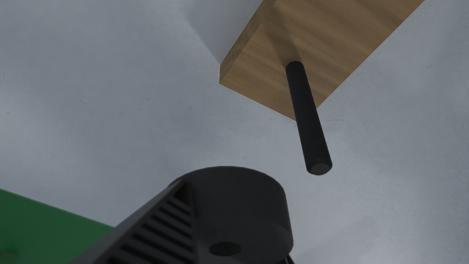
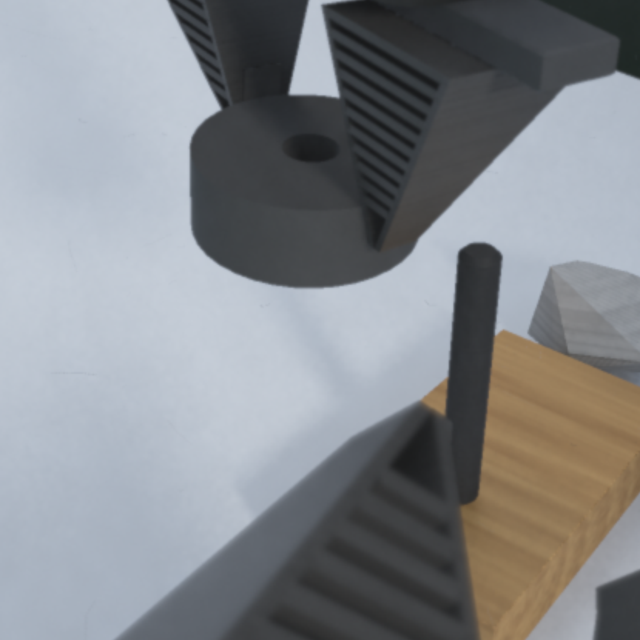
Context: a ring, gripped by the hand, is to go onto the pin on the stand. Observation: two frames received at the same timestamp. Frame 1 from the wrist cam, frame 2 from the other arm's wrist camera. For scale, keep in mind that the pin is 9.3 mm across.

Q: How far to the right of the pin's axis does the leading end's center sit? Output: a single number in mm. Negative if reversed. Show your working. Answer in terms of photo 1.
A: Leading end at [224, 203], pin at [320, 169]
Gap along the axis ≈ 8.1 mm
Pushed straight on, it lands at [224, 184]
Its miss has a component of 96.6 px to the left
Scale that way ≈ 2.76 px/mm
Offset = 96.6 / 2.76 = 35.0 mm
Answer: -35.0
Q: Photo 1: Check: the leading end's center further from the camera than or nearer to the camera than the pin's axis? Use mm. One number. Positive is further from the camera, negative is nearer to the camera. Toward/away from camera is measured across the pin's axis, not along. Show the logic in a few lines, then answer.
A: Photo 1: leading end at [224, 203], pin at [320, 169]
Photo 2: leading end at [307, 222], pin at [480, 250]
Let g be the gap along the axis, d the offset away from photo 1's camera, and s the offset to the right in photo 1
s ≈ -35.0 mm
In photo 1 it looks 4.5 mm out along the axis: 0.78 g + 0.61 d + 0.11 s = 4.5
In photo 2 it looks 2.3 mm out along the axis: 0.86 g - 0.5 d + 0.08 s = 2.3
Solving: g = 8.0 mm, d = 3.5 mm
Answer: +3.5
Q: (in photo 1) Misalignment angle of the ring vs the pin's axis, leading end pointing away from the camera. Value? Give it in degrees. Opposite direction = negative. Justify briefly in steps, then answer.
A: If it were straight, the ring would be seen about 56° from end-on
It's seen about 59° from end-on
Its rear end leans 59 - 56 = 3° further from the camera, so its leading end points nearer to the camera
Answer: -3
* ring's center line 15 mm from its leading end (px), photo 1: [225, 243]
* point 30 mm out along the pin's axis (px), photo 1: [340, 249]
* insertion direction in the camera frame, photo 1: [0.00, -0.69, 0.73]
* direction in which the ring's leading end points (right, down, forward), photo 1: [-0.04, -0.72, 0.69]
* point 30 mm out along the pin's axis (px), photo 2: [492, 118]
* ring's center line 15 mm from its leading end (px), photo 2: [310, 156]
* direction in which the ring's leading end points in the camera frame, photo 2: [-0.14, 0.85, 0.51]
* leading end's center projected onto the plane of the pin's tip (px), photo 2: [307, 258]
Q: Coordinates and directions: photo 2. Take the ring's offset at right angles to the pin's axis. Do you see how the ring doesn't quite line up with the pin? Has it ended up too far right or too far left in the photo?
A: It's ended up too far left.
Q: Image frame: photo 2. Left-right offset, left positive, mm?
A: 34.6 mm
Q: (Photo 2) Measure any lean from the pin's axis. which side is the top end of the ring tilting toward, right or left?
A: right
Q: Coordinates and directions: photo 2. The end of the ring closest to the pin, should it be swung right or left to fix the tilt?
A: It should be swung right.
